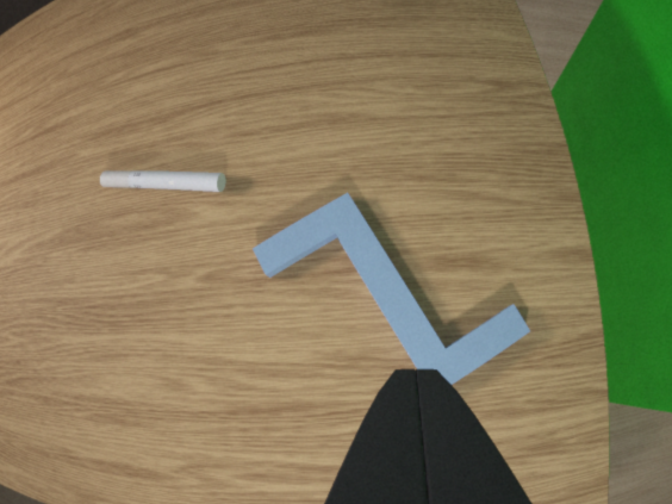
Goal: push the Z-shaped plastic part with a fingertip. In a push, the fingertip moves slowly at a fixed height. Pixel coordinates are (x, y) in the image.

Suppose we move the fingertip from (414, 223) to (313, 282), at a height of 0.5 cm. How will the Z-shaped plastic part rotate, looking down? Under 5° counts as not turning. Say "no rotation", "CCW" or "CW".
CCW
